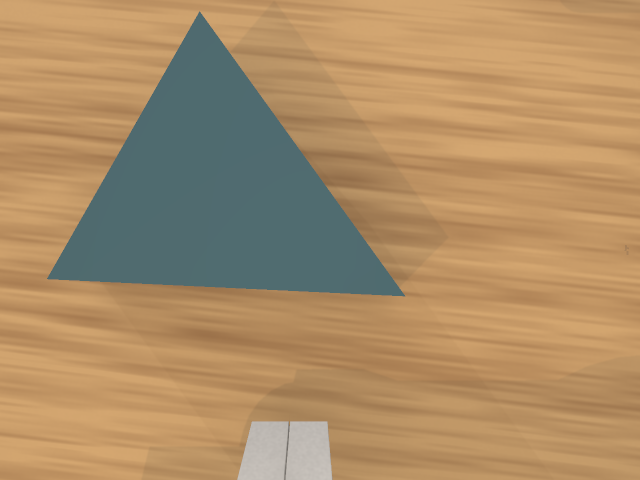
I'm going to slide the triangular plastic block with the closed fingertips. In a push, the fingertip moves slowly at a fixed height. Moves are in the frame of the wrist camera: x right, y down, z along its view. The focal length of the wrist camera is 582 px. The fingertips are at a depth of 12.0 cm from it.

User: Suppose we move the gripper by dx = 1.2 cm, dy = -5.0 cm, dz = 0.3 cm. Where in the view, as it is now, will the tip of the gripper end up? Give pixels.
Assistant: (346, 209)

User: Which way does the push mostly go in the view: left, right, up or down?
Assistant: up

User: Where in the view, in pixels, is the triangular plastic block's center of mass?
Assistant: (228, 202)

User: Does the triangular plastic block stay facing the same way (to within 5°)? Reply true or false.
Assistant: false

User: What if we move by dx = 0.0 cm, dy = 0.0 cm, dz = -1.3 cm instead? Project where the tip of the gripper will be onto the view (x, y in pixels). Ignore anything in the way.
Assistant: (288, 475)
